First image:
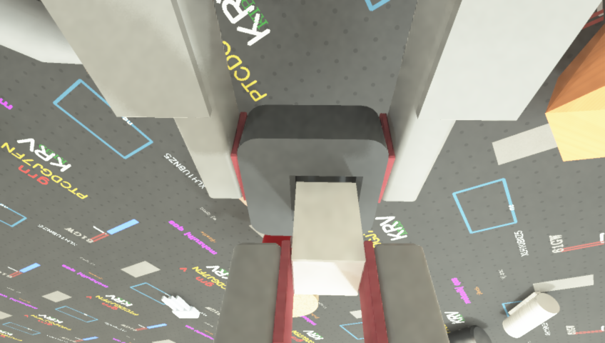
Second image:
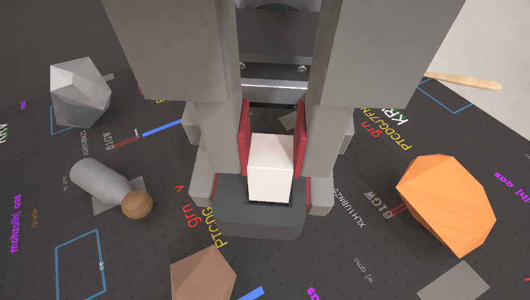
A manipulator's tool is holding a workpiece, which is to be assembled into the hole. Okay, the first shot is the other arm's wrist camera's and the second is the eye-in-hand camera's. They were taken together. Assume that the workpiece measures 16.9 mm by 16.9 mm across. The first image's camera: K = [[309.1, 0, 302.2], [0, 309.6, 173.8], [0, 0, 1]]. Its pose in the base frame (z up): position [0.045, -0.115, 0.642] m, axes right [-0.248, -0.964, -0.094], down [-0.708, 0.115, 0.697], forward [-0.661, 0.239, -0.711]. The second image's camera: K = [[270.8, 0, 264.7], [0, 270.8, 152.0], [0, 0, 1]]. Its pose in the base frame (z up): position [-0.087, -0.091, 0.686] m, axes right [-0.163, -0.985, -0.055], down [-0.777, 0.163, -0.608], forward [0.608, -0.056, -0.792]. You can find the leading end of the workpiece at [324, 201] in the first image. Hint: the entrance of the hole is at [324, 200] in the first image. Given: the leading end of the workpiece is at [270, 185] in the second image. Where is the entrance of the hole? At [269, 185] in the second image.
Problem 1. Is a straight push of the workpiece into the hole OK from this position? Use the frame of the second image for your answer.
Yes. It's lined up and straight, so push it straight in.
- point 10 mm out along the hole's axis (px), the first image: [325, 227]
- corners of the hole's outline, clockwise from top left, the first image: [295, 179], [357, 180], [350, 218], [296, 217]
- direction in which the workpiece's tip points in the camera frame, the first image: [0.03, -0.69, 0.72]
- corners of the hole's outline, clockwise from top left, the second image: [252, 167], [289, 170], [288, 204], [248, 201]
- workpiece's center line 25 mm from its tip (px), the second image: [271, 150]
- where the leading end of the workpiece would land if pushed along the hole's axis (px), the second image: [270, 185]
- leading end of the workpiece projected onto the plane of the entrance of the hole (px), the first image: [324, 200]
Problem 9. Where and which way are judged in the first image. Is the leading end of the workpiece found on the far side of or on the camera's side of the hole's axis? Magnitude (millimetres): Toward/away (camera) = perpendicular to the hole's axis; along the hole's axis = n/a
far side, 0.1 mm
